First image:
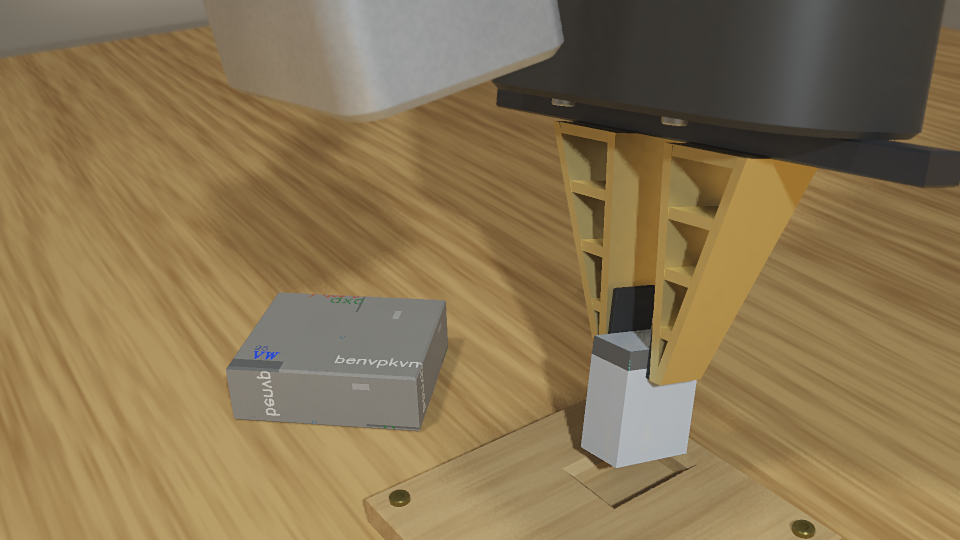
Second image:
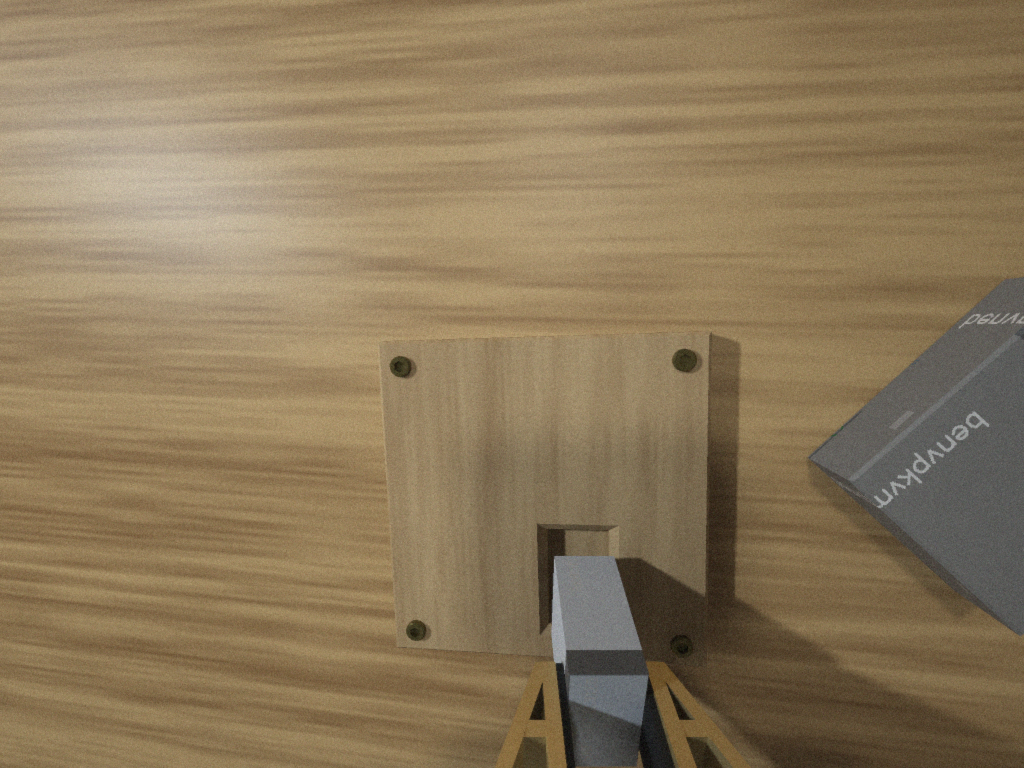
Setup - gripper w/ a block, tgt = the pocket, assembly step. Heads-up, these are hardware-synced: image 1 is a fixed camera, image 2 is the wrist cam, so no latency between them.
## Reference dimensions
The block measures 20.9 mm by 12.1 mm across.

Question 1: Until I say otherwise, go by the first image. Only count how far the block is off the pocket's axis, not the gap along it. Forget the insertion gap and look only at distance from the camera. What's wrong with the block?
Too far from the camera.
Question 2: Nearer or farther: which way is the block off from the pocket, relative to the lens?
Farther
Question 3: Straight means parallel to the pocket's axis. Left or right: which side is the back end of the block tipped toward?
Right
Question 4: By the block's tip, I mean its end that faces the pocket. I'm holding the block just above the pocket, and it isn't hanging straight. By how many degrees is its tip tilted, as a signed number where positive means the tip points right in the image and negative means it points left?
-4°
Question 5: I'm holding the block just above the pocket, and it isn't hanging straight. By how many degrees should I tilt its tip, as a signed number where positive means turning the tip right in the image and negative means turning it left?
4°
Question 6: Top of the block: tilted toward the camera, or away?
Away
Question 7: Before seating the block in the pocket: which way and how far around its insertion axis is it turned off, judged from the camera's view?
clockwise 3°
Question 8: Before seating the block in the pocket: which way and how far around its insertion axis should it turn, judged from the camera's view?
counterclockwise 3°
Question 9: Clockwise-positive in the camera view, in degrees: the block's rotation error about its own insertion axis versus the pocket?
3°
